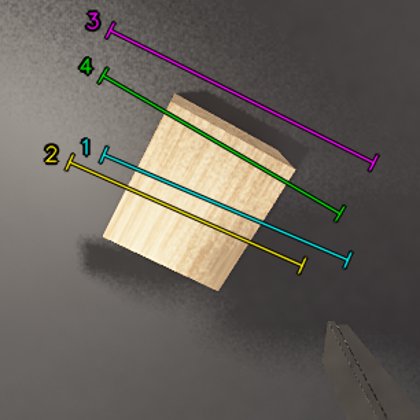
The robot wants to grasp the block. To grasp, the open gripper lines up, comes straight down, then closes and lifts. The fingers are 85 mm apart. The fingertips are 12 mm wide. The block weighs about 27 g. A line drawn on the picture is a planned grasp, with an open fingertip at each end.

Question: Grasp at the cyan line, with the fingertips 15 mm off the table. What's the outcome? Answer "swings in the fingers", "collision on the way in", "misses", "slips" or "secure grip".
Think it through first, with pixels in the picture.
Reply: Open fingertips: (103, 154) and (347, 260)
Way in: clear.
The fingers overlap it by 12 mm from their tips.
Width at the pads: 38 mm
Once gripped, the pads press on it head-on.
Weight: about 27 g
Center of mass: (195, 190), 1 mm horizontally from the middle of where it's gripped
The pads can hold that.
Answer: secure grip
